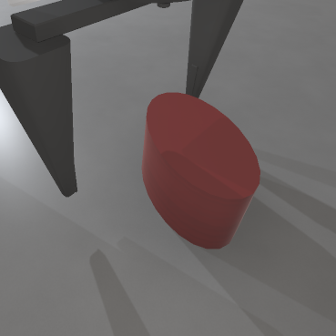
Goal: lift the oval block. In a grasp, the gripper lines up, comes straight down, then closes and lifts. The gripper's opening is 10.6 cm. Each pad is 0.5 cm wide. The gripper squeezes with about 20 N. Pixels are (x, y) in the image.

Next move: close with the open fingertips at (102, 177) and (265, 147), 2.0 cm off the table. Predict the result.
It's held firmly, and lifts cleanly.
